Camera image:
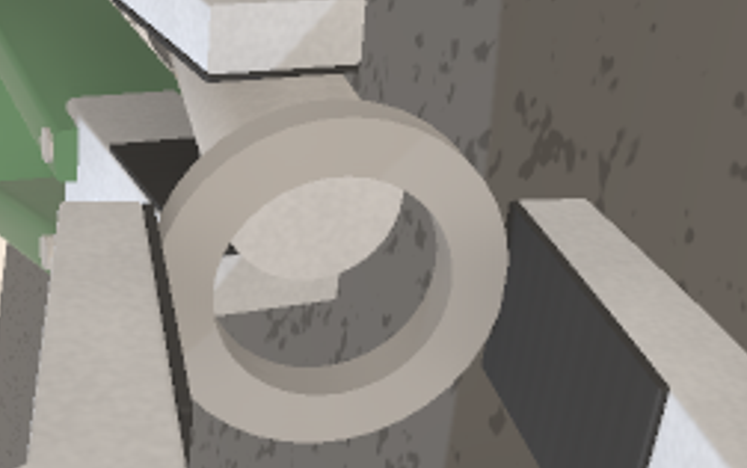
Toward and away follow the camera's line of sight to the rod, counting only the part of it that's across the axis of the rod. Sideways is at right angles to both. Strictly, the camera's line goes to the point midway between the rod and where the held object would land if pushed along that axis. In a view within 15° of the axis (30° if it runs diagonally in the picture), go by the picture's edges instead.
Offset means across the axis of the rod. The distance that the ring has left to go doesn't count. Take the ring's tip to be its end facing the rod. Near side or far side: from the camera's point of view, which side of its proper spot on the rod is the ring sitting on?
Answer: Far side
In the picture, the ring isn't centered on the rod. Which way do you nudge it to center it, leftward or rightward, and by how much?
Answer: Rightward, 1.7 mm
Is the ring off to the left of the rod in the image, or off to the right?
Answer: It's off to the left.
